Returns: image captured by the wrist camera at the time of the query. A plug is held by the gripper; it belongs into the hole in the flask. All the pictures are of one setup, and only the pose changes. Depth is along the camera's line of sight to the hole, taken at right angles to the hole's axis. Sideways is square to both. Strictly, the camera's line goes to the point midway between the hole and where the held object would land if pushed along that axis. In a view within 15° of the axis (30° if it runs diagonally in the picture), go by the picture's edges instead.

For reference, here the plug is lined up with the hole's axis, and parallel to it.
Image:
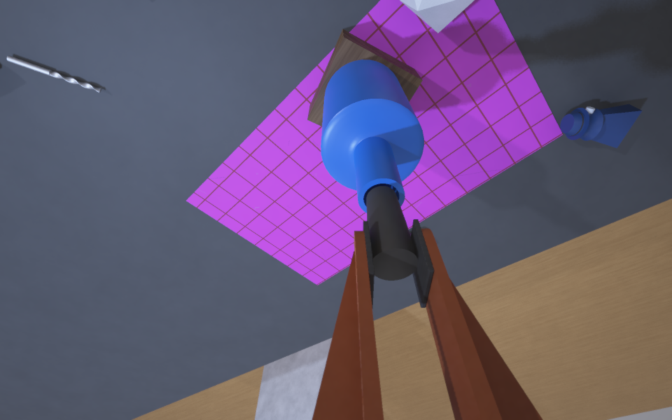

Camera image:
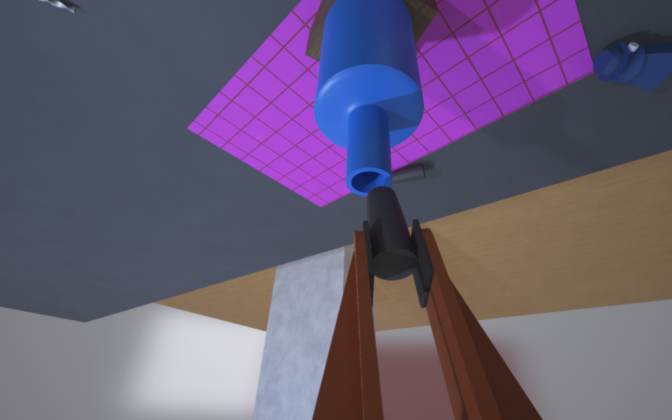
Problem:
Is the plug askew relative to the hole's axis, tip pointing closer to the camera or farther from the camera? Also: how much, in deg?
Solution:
18° farther
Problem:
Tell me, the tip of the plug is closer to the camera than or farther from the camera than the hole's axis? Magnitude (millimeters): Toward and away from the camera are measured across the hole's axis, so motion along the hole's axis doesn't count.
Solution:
4 mm farther
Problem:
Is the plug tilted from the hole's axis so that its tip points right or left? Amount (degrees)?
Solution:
5° left
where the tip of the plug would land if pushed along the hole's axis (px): (380, 186)

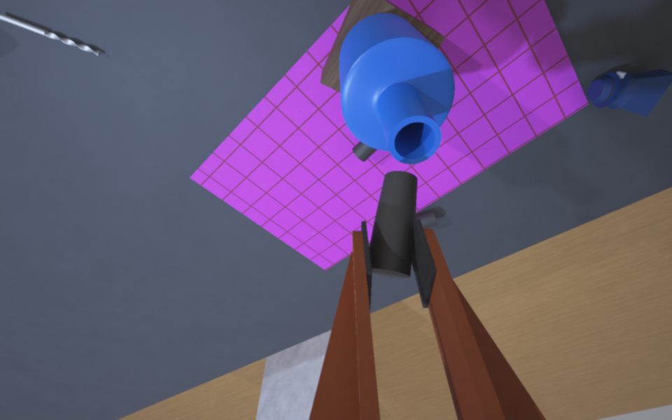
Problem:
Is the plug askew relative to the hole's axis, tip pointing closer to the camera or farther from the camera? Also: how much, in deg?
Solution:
26° closer
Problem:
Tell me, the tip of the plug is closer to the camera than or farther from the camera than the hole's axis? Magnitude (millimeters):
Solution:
11 mm farther
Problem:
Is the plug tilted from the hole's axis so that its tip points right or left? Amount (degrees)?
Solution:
23° right
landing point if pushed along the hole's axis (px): (398, 170)

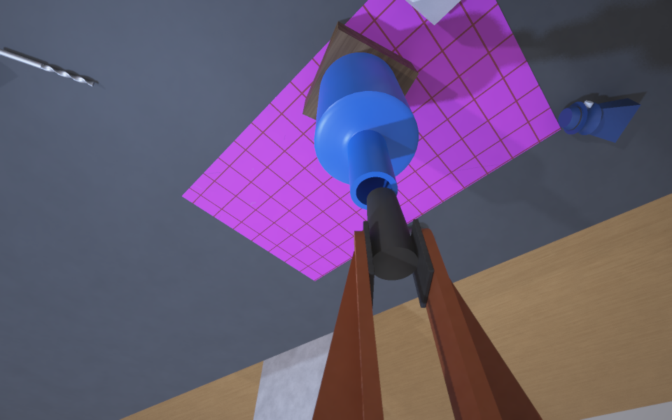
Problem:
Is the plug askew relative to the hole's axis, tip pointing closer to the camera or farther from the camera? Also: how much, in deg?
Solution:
2° farther
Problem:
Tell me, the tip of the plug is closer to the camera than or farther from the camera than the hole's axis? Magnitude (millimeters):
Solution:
5 mm farther
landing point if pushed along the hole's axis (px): (381, 199)

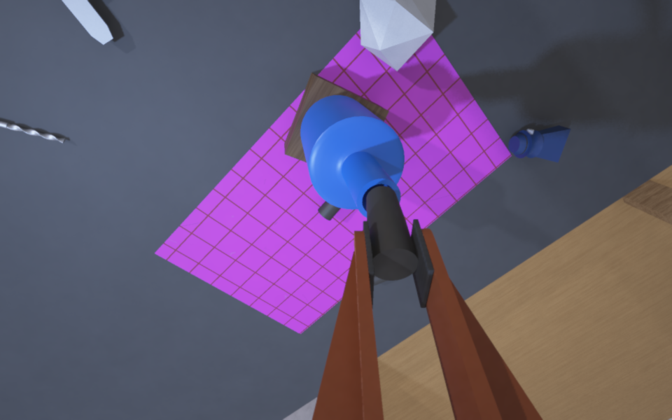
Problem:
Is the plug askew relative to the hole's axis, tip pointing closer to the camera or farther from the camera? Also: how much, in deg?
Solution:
4° closer
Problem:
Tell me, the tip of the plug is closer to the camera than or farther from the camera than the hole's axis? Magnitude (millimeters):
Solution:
3 mm closer
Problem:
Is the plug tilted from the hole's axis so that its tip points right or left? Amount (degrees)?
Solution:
13° right
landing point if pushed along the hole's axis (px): (378, 194)

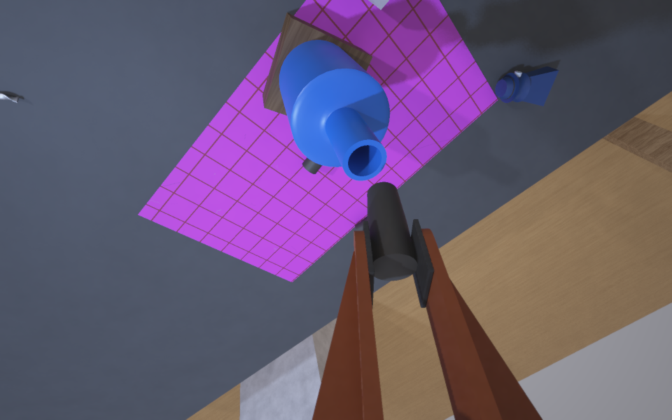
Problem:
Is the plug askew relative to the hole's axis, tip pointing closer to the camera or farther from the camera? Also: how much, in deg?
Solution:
0°
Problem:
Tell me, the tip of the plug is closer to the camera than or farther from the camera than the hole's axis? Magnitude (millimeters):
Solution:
10 mm farther
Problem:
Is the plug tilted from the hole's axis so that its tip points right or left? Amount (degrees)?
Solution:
15° right
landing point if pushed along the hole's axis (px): (372, 176)

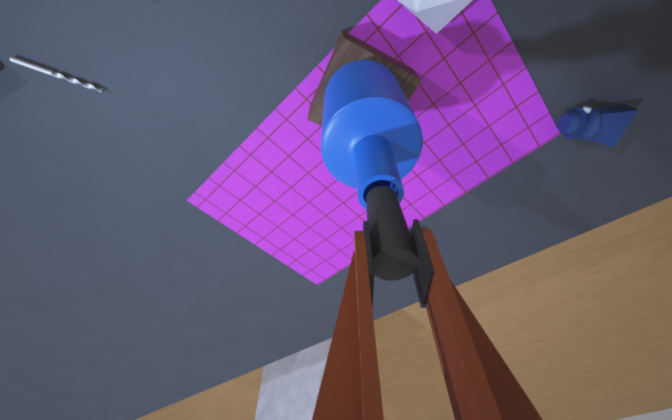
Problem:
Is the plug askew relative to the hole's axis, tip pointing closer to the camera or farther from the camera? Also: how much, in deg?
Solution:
0°
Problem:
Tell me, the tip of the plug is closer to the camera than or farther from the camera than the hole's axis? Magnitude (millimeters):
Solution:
0 mm
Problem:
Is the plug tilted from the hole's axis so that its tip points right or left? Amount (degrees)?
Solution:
0°
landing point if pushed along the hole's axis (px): (380, 194)
